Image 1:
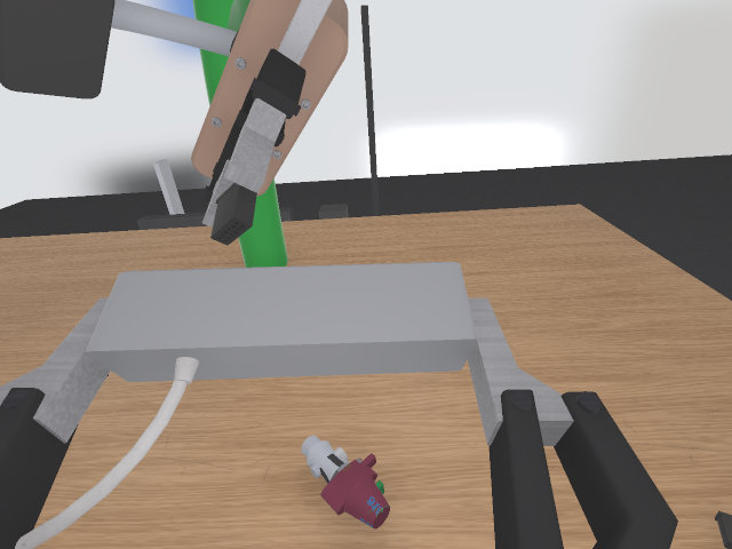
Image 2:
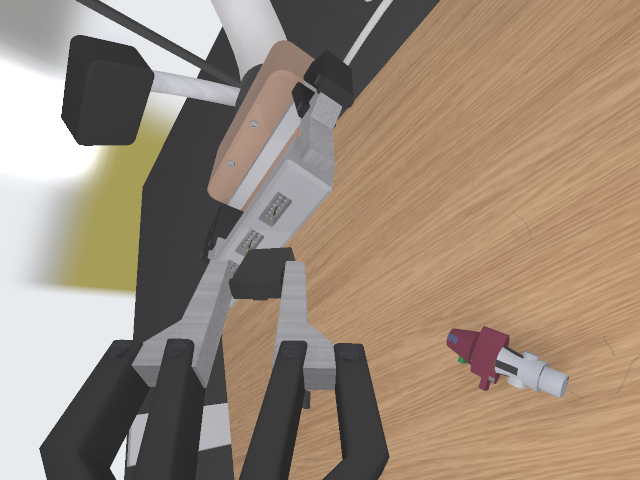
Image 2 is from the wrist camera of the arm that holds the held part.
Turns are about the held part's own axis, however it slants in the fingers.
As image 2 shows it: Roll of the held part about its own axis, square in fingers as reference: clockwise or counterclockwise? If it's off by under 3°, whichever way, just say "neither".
counterclockwise

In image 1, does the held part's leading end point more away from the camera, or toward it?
toward

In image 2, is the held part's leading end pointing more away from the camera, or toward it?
away
